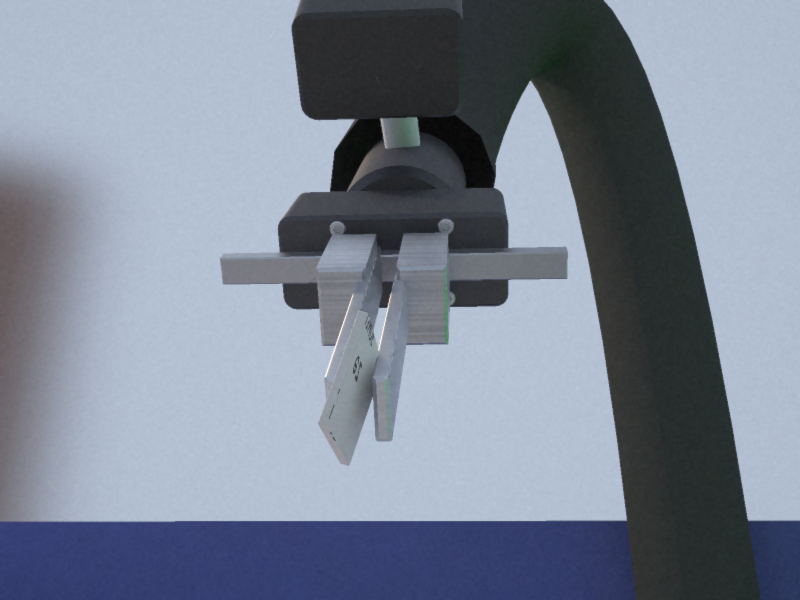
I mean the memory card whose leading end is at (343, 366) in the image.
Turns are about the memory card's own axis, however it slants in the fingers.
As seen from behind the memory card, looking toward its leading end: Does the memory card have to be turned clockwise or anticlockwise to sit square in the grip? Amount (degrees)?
Clockwise, 17 degrees
